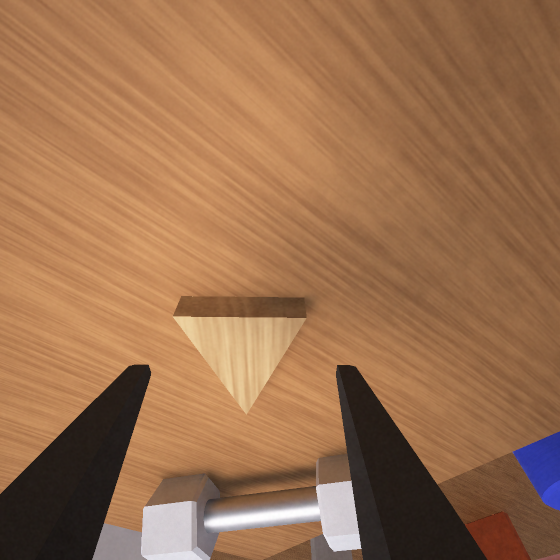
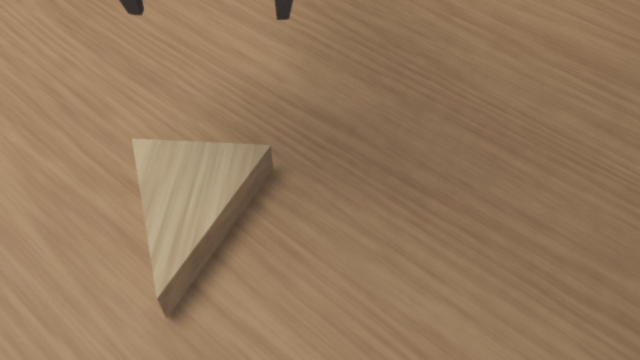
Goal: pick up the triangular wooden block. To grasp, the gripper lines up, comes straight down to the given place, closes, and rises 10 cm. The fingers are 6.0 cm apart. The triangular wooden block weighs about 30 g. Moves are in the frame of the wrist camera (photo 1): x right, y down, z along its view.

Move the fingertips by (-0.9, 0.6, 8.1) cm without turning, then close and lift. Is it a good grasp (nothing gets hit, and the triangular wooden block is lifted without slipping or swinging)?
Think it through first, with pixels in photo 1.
Open fingertips: (191, 340) and (295, 340)
Their height above the table: 0.9 cm
Way in: clear.
The fingers overlap it by 0.9 cm from their tips.
Width at the pads: 5.1 cm
Once gripped, the pads press on it about 20° from head-on.
Weight: about 30 g
Center of mass: (243, 344), 0.3 cm horizontally from the middle of where it's gripped
The pads can hold that.
Answer: Yes

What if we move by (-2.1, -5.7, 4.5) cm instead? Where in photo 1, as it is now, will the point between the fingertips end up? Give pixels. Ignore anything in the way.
(209, 218)

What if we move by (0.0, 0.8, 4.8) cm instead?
(255, 355)

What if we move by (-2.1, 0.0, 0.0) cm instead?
(177, 368)

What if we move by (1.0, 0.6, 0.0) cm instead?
(275, 386)

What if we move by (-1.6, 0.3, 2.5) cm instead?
(210, 359)

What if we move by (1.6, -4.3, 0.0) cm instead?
(292, 235)

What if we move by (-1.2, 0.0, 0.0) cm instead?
(207, 368)
